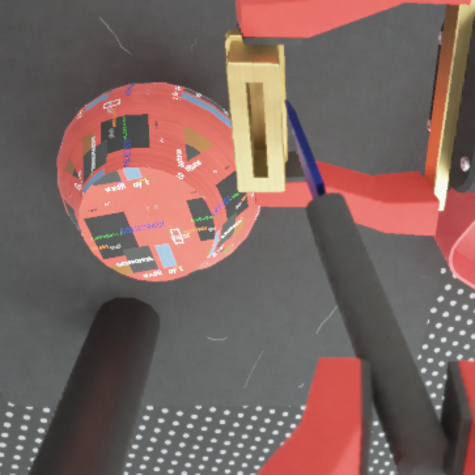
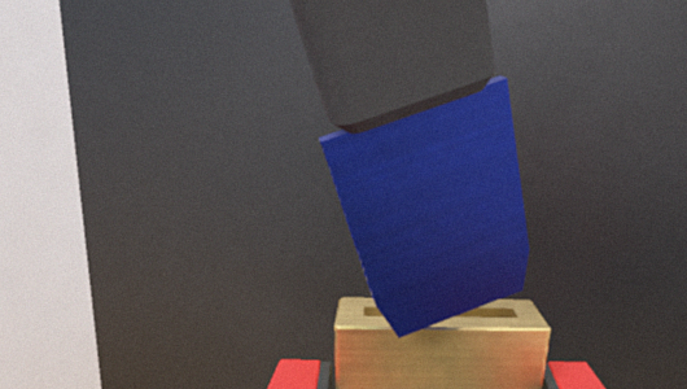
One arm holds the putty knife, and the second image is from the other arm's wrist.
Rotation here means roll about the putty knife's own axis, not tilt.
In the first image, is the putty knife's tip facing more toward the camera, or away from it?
away
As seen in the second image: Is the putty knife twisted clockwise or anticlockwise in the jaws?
anticlockwise
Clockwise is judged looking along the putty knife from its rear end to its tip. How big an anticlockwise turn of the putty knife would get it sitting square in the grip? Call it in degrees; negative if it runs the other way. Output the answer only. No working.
-8
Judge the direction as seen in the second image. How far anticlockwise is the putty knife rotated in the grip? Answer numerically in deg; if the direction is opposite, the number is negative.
+8
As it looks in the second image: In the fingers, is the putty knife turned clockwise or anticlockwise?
anticlockwise
